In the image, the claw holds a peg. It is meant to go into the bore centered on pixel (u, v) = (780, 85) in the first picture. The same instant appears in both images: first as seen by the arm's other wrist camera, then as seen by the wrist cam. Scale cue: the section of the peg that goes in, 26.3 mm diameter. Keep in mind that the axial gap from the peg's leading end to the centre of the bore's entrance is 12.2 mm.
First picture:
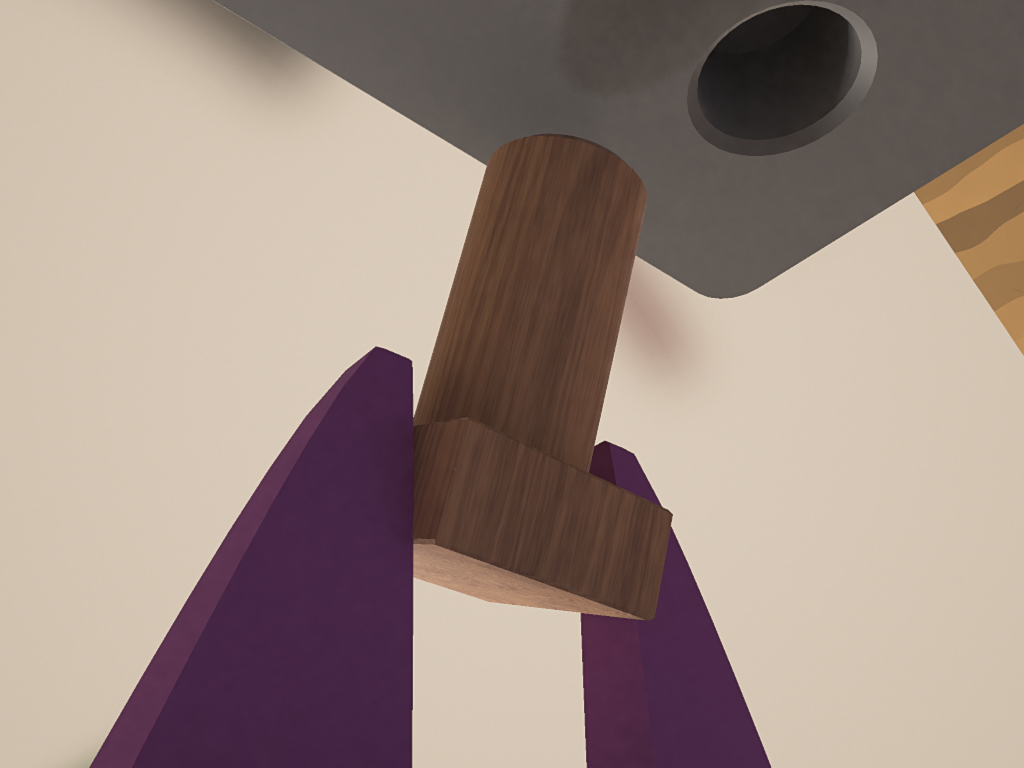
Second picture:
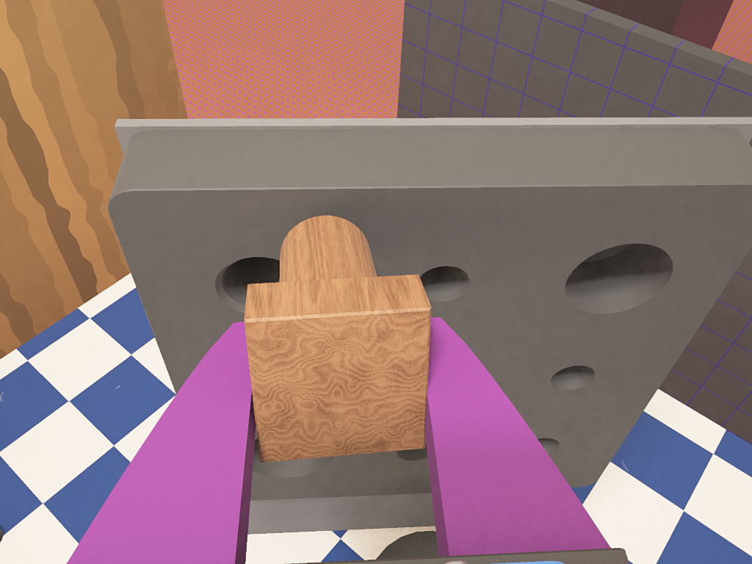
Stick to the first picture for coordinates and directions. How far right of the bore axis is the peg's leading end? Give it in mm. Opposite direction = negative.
-35.9

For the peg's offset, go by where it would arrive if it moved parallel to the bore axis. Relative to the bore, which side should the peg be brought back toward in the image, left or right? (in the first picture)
Right

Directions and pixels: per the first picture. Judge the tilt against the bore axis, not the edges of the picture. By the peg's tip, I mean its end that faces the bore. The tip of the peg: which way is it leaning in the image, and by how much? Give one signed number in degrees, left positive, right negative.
-20°

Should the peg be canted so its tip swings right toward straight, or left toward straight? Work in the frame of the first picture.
Left

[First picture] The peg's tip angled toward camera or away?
toward
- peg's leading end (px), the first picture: [568, 177]
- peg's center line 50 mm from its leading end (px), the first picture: [494, 471]
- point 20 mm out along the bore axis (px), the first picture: [808, 171]
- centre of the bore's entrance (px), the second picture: [261, 287]
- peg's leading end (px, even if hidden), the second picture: [325, 254]
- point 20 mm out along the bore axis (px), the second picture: [257, 335]
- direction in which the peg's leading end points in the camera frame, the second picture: [-0.13, -0.46, 0.88]
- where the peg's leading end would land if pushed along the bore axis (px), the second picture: [325, 225]
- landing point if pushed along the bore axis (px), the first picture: [562, 126]

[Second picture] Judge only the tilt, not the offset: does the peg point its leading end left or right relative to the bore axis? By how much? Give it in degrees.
left, 2°

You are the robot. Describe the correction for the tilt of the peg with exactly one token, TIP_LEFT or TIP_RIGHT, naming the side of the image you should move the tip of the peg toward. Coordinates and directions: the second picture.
TIP_RIGHT

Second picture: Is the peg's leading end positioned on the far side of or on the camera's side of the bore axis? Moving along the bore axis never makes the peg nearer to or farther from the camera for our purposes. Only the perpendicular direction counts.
camera's side
